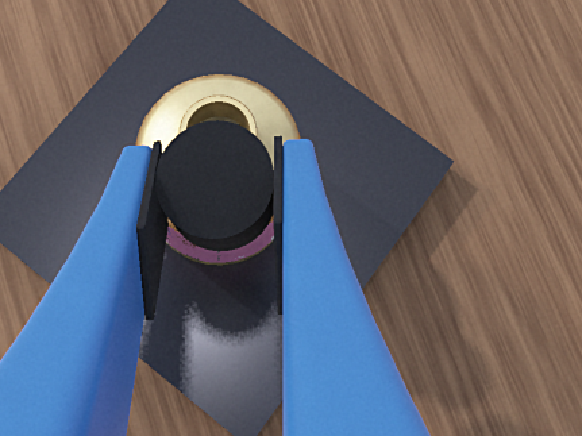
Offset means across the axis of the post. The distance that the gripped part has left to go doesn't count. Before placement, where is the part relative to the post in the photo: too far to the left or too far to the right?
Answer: It's too far to the right.
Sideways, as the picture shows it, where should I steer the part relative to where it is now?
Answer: Further left
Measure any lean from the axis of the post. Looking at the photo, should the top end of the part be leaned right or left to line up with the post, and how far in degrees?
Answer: Right, 4°
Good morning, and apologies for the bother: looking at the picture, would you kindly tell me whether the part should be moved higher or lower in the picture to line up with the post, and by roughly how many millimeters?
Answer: Higher, by 11.4 mm
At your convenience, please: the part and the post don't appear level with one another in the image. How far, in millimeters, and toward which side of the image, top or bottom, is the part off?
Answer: Toward the bottom, 11.4 mm
